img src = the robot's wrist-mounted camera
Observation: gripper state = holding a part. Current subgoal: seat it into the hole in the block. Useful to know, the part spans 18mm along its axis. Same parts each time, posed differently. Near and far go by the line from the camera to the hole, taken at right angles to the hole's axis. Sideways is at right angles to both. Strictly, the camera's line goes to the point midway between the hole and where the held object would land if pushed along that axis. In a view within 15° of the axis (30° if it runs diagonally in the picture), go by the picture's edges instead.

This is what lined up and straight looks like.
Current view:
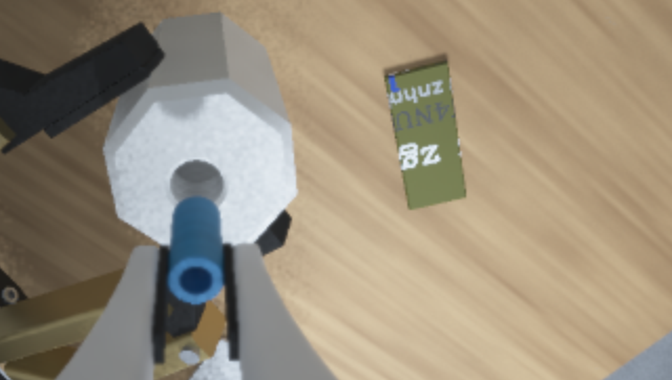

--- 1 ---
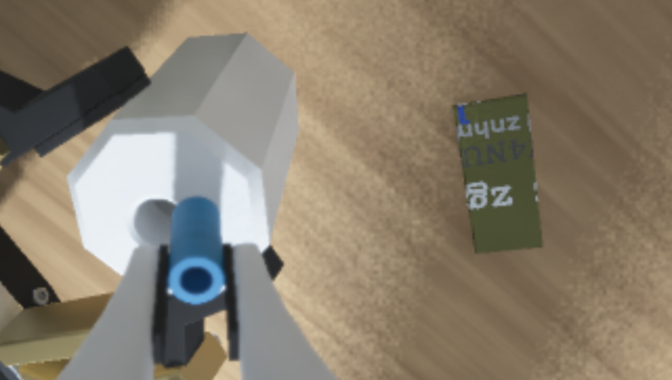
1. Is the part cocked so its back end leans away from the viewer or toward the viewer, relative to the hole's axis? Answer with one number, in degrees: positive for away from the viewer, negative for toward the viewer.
-6.1
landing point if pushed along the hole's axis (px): [197, 215]

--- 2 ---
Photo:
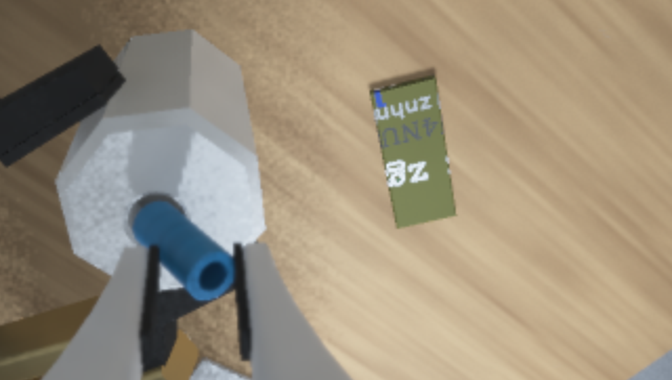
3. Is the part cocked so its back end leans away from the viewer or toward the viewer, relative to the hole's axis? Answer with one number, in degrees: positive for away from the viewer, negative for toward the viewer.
-5.2
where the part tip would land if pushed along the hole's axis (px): [156, 213]

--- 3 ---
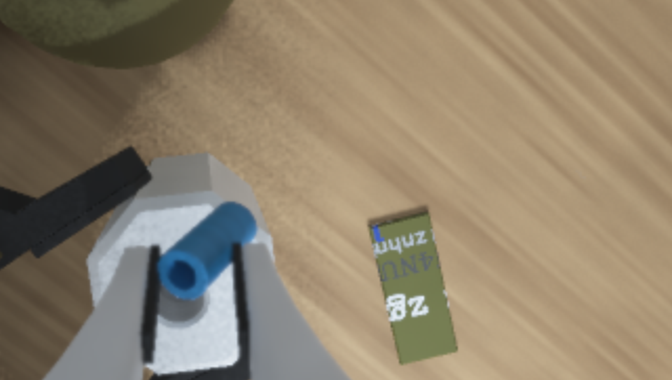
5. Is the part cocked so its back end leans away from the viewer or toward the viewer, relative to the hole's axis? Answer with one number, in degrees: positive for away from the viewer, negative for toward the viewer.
11.5
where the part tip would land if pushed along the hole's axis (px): [231, 212]

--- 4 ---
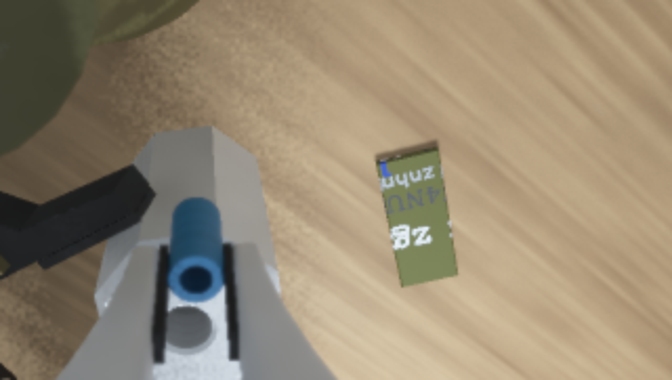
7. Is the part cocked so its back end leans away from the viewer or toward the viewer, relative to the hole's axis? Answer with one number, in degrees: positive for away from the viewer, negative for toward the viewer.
0.0
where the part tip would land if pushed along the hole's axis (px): [196, 209]

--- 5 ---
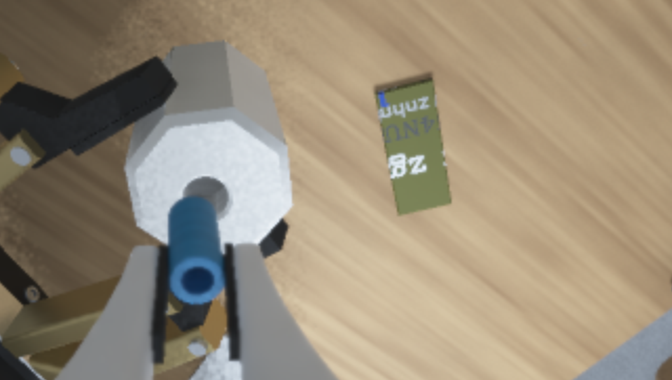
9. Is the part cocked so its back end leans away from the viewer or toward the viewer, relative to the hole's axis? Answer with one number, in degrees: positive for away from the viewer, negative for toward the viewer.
0.4
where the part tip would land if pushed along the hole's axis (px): [193, 150]

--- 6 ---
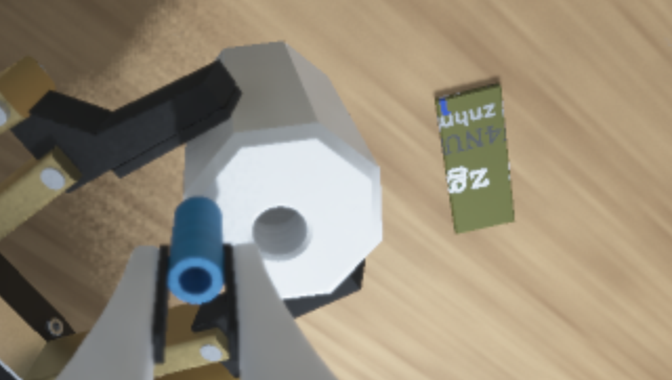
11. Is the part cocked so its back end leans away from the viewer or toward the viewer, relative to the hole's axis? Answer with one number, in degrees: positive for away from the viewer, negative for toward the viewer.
0.2
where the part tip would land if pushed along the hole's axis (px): [198, 211]

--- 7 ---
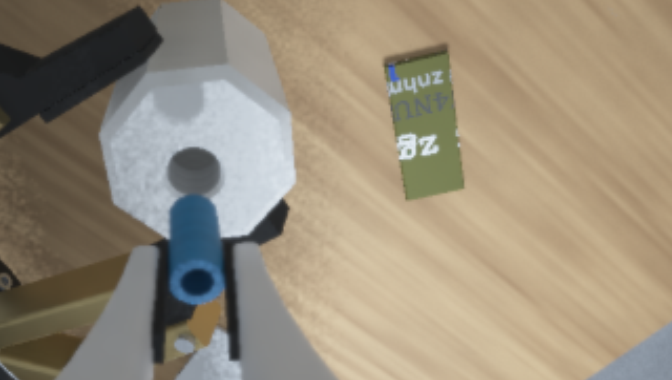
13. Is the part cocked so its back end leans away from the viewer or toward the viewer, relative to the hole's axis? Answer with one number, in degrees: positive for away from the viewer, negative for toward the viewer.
1.5
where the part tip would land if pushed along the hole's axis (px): [193, 184]
